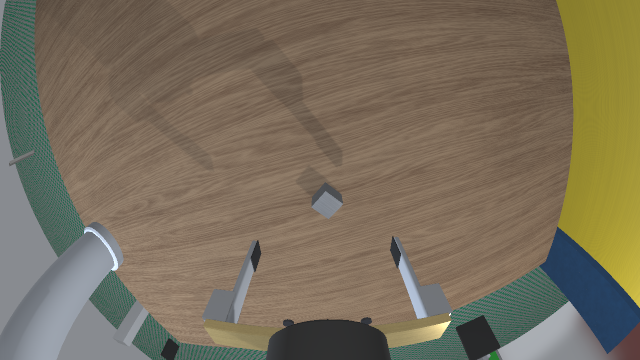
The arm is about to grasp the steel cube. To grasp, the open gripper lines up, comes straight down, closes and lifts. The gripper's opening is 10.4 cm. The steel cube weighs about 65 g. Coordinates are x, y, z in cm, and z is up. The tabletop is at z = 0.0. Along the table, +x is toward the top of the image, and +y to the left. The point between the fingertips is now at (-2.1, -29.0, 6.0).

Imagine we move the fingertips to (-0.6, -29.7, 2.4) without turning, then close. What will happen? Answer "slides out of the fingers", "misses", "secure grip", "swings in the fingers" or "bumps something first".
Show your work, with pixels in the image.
Open fingertips: (274, 209) and (390, 205)
Their height above the table: 2.4 cm
Way in: clear.
Between the pads: nothing. They close 0.3 cm short of it.
Answer: misses

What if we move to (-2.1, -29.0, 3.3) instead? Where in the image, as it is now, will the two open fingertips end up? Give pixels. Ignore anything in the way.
(266, 228) and (383, 225)

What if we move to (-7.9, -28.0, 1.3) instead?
(268, 261) and (363, 259)

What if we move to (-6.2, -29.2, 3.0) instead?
(275, 260) and (379, 257)

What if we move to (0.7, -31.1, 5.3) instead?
(284, 213) and (419, 208)
